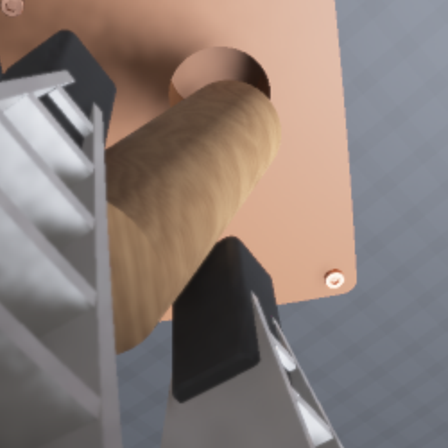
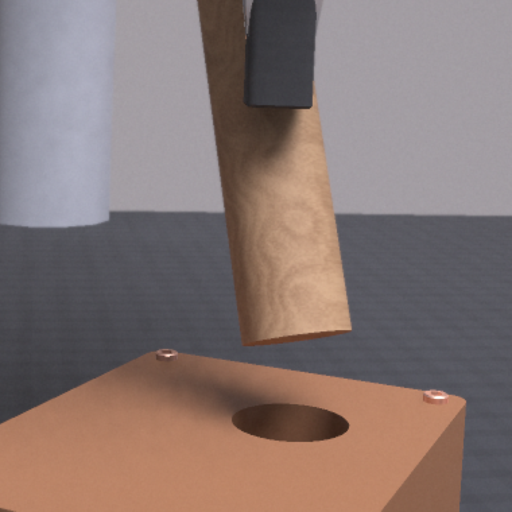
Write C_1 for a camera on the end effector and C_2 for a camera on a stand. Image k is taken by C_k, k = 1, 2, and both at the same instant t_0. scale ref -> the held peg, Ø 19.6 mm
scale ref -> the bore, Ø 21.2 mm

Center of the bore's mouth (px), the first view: (219, 95)
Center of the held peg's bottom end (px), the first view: (230, 131)
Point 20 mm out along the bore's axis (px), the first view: (225, 135)
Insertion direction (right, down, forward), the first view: [-0.03, -0.33, 0.94]
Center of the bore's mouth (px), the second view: (290, 421)
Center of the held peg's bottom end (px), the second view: (296, 338)
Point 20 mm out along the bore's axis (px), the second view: (295, 312)
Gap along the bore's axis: 15.8 mm
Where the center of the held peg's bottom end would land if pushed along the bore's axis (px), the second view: (292, 424)
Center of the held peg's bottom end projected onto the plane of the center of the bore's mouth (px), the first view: (225, 99)
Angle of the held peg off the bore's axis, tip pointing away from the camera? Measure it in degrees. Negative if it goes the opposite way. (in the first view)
13
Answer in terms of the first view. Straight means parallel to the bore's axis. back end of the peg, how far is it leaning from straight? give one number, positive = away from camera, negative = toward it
-13°
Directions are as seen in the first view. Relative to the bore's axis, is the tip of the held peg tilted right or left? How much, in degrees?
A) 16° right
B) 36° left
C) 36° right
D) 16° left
A
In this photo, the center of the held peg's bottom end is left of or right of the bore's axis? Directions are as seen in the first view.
Right
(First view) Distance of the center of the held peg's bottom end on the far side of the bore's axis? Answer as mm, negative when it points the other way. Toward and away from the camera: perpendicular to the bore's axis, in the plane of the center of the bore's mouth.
1.2
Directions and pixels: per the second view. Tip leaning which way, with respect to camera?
Toward the camera.
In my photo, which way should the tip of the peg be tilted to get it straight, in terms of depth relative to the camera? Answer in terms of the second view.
Away from the camera
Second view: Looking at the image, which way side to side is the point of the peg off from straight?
Right
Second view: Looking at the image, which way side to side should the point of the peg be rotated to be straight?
Left
